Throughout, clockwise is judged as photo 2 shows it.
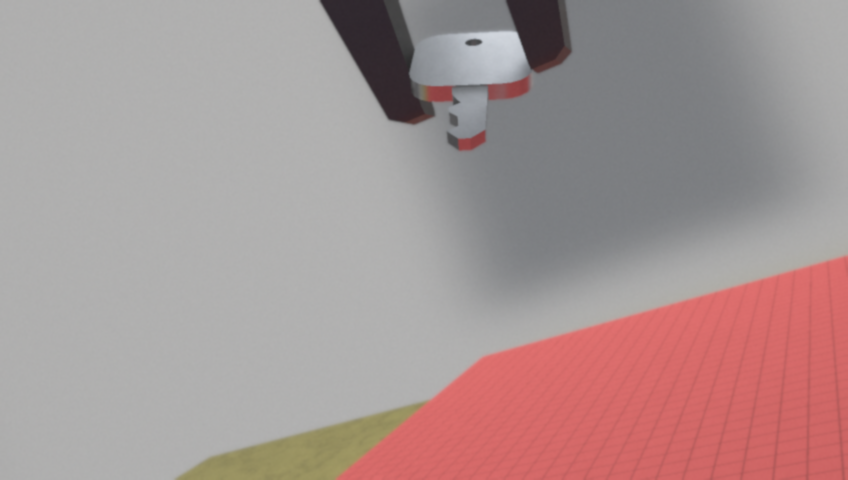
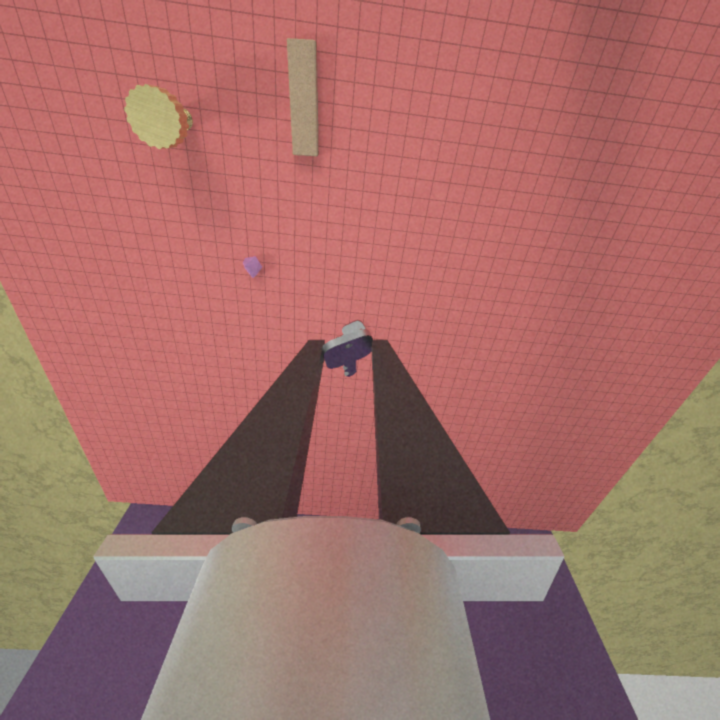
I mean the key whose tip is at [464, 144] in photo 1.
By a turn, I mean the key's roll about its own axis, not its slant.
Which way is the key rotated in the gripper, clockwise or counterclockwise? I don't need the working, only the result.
counterclockwise
